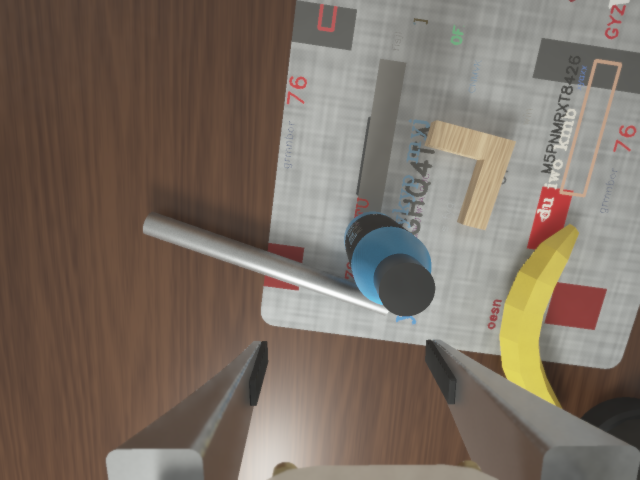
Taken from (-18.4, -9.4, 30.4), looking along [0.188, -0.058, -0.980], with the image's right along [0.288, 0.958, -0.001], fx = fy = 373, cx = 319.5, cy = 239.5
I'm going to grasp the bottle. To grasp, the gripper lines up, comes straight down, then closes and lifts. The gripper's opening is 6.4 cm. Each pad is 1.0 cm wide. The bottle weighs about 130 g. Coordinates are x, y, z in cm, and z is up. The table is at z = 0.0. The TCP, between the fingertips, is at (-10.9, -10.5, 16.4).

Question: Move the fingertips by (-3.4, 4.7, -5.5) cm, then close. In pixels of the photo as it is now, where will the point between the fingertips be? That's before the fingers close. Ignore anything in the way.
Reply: (407, 219)

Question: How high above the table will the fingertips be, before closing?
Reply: 10.9 cm

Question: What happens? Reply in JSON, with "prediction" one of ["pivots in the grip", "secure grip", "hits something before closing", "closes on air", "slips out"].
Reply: {"prediction": "closes on air"}
